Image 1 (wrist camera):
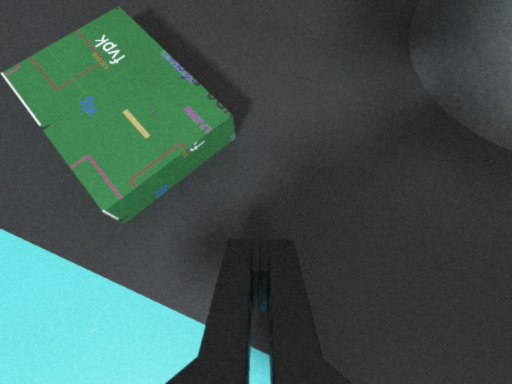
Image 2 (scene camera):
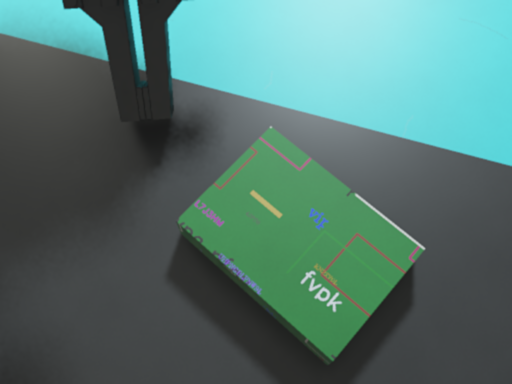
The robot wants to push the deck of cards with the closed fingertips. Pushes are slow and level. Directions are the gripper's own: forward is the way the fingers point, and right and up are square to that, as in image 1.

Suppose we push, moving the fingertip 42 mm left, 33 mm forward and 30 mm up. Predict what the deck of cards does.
It slides along with almost no turn.
